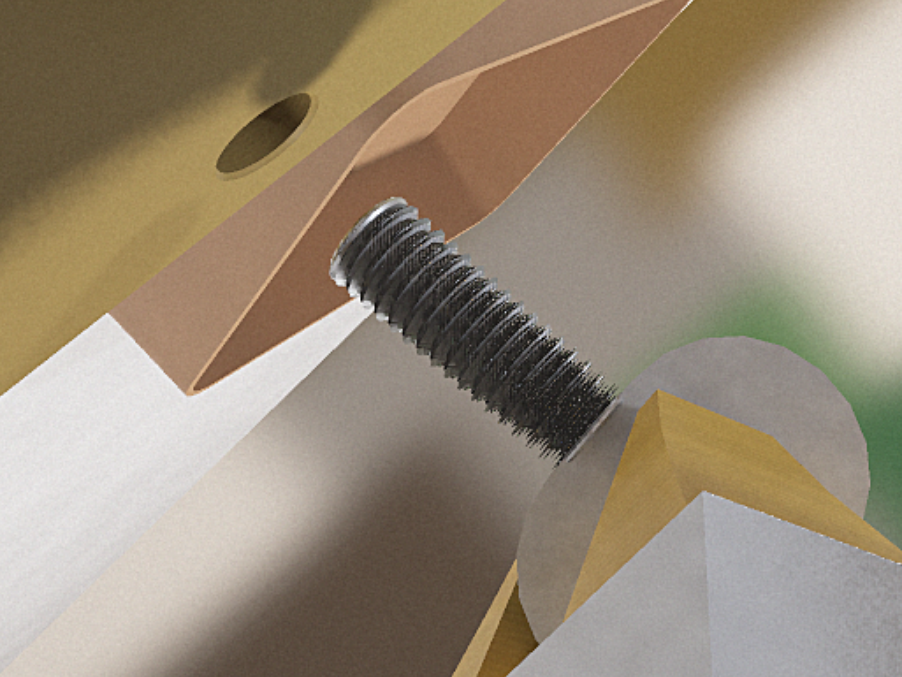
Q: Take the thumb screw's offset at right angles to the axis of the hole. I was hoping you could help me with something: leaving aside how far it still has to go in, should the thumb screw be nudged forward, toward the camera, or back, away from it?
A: back

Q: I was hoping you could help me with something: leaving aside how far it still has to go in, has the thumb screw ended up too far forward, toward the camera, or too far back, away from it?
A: forward

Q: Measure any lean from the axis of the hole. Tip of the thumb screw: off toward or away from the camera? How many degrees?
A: Away, 7°

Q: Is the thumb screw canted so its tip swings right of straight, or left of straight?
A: Left

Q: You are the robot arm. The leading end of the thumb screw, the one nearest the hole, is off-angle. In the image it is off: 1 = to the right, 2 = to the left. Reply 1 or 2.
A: 2

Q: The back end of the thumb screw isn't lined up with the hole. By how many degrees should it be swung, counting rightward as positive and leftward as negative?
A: -8°
